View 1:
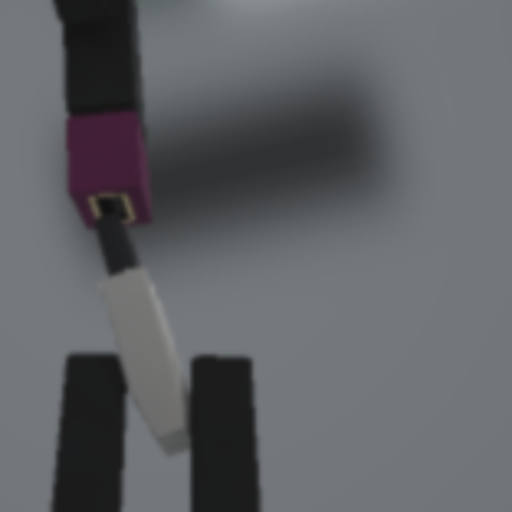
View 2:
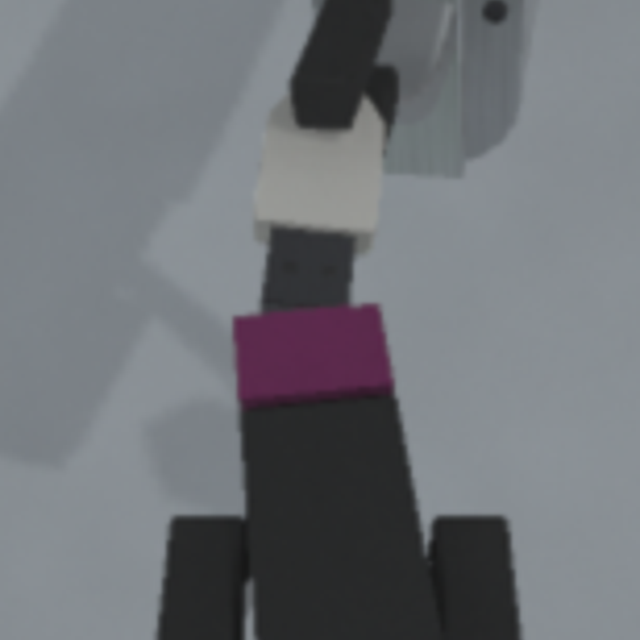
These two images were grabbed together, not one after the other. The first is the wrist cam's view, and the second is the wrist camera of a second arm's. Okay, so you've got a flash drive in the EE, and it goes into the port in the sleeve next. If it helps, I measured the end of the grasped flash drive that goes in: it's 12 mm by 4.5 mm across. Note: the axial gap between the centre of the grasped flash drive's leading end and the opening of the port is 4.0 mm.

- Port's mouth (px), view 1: (112, 209)
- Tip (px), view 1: (113, 232)
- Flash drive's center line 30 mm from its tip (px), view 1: (163, 401)
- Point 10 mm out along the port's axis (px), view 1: (115, 266)
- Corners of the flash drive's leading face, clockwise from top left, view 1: (92, 219), (118, 209), (134, 244), (109, 252)
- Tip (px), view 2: (304, 314)
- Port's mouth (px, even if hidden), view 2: (307, 337)
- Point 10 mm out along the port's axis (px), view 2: (300, 281)
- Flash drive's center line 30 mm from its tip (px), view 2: (325, 133)
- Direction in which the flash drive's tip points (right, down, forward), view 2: [-0.09, 0.88, -0.46]
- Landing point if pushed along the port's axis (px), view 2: (307, 337)
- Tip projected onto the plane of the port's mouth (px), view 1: (112, 209)
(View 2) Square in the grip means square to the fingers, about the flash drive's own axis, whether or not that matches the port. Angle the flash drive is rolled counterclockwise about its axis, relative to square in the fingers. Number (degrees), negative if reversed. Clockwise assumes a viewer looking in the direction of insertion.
+11
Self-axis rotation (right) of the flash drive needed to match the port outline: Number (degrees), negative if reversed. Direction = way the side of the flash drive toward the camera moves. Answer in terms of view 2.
-4
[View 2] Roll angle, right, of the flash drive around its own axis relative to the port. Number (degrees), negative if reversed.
+4
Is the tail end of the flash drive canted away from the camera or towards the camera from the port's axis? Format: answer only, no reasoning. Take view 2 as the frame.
Towards
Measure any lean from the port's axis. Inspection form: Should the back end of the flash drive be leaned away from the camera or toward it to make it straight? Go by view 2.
The back end should be leaned 13° away from the camera.
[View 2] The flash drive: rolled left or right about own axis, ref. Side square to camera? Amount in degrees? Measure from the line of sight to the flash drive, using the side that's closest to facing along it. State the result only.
Left, 1°
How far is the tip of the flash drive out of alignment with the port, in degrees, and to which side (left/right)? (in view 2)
12 degrees, left
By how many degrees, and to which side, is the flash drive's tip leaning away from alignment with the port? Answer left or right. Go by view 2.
12 degrees, left
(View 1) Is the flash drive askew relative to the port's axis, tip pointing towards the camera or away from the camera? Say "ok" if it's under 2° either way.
Away
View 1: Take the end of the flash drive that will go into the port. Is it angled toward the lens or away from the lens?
Away from the lens
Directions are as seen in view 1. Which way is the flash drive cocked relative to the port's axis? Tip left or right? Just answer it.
Left
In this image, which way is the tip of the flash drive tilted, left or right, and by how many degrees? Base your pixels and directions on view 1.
Left, 11 degrees
